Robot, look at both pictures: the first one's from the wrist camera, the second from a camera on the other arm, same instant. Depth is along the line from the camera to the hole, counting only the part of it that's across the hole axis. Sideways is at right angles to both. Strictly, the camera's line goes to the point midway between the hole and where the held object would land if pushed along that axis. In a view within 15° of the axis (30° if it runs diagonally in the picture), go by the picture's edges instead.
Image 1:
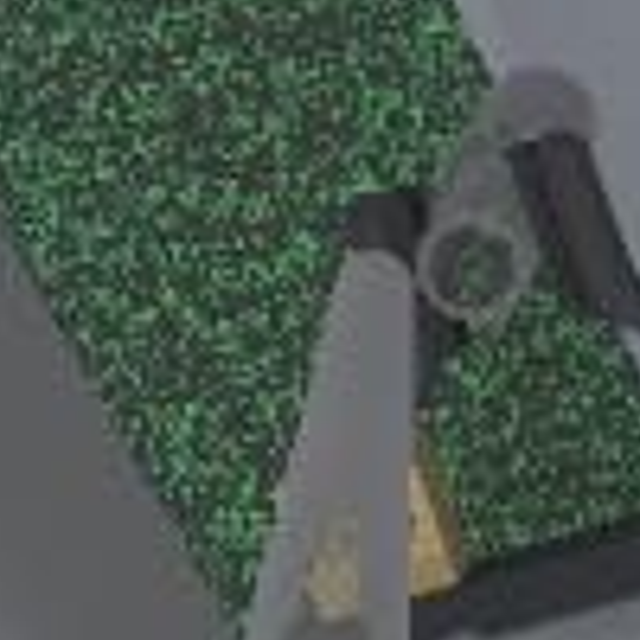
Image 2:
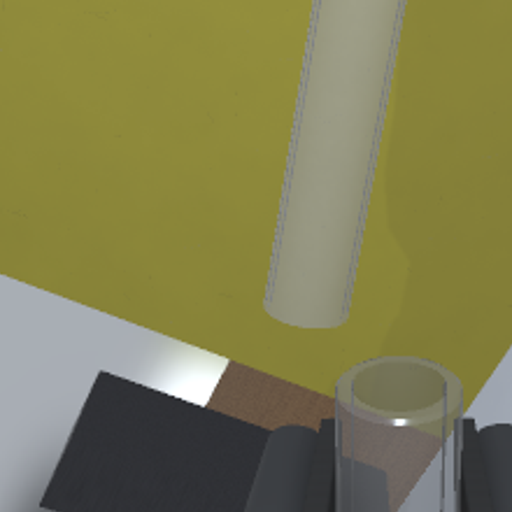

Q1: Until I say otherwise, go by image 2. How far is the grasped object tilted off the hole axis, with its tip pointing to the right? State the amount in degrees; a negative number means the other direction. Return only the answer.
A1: -10
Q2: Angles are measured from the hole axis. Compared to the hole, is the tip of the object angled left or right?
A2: Left.
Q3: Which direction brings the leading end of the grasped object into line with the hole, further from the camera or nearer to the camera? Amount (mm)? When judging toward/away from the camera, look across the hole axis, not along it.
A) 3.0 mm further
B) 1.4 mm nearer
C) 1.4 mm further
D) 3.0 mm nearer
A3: D
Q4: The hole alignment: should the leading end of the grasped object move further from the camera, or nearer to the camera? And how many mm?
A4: 3.0 mm nearer
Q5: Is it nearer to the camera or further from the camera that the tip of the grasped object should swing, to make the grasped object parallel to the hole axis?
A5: Further
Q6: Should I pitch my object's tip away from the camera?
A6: Yes.
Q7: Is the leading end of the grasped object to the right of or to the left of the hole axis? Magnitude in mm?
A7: 9.2 mm left
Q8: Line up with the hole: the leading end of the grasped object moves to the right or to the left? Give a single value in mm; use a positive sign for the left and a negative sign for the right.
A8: -9.2
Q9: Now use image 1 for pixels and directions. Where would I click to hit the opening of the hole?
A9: (472, 267)
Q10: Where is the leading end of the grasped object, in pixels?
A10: (374, 290)
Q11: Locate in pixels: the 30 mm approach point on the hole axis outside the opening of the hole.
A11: (435, 347)
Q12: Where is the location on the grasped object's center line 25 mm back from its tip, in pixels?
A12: (369, 329)
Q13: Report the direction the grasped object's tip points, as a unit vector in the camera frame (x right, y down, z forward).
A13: [0.07, -0.05, 1.00]
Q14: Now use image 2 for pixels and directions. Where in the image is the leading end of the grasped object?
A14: (306, 310)
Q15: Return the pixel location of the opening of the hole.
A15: (399, 385)
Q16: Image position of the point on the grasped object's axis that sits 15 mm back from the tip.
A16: (331, 165)
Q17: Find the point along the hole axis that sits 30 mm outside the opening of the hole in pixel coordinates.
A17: (402, 84)
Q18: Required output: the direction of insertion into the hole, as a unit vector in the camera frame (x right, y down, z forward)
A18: [-0.01, 0.97, 0.26]
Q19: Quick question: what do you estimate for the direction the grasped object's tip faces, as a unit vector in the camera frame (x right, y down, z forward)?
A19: [-0.18, 0.96, 0.19]
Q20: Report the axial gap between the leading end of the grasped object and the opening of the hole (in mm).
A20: 6.8
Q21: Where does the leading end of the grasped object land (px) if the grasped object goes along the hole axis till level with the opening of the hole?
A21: (307, 371)
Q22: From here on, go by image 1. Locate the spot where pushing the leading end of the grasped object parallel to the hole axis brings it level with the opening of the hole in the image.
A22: (384, 273)
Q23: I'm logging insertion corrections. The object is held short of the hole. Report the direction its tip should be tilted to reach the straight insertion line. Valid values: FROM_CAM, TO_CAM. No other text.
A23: TO_CAM
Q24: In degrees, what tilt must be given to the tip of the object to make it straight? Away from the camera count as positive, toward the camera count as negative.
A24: -10°
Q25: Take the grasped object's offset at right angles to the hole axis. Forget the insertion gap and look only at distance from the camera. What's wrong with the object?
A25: Too far from the camera.
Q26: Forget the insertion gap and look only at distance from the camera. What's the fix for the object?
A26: Move it toward the camera.
